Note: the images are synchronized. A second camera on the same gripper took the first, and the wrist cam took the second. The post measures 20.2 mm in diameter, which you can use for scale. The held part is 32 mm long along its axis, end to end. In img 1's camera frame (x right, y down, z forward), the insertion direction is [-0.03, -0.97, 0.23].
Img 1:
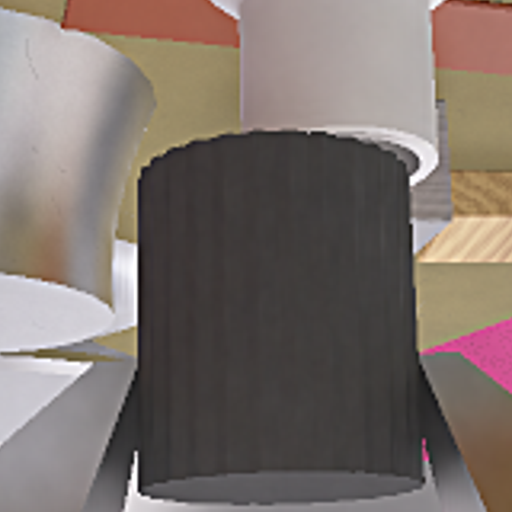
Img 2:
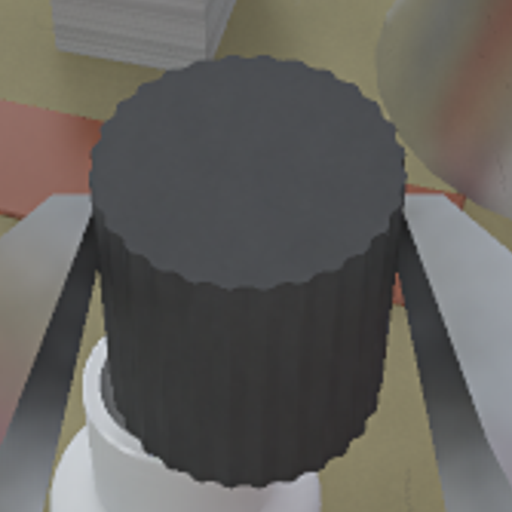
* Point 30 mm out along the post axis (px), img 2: x=170, y=187
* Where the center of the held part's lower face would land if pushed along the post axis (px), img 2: x=246, y=379
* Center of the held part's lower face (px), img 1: x=273, y=181
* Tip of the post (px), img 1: x=340, y=167
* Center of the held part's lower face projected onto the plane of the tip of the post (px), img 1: x=273, y=169
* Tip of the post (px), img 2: x=179, y=380
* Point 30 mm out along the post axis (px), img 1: x=350, y=458
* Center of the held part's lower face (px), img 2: x=246, y=372
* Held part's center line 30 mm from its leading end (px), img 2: x=247, y=176
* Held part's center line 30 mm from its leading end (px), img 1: x=281, y=473
